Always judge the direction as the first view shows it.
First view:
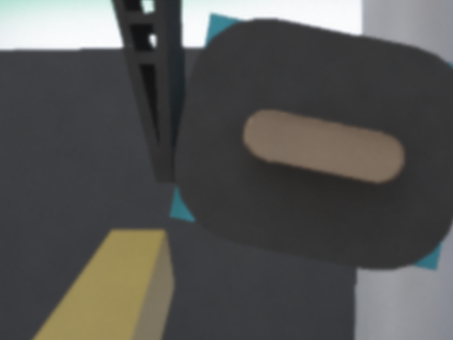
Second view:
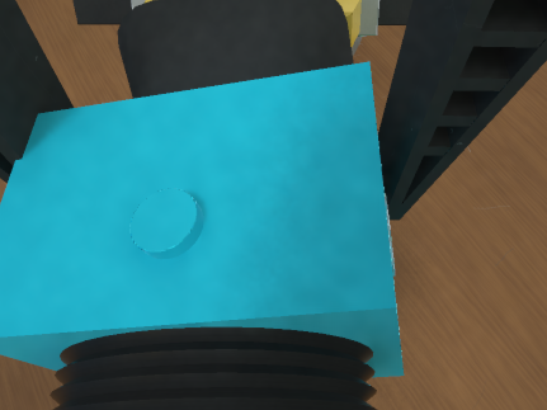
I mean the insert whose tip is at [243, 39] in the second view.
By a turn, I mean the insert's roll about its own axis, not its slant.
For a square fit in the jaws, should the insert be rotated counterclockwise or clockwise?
counterclockwise
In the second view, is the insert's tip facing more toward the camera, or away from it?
away
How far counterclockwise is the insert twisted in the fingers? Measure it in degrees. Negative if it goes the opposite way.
-13
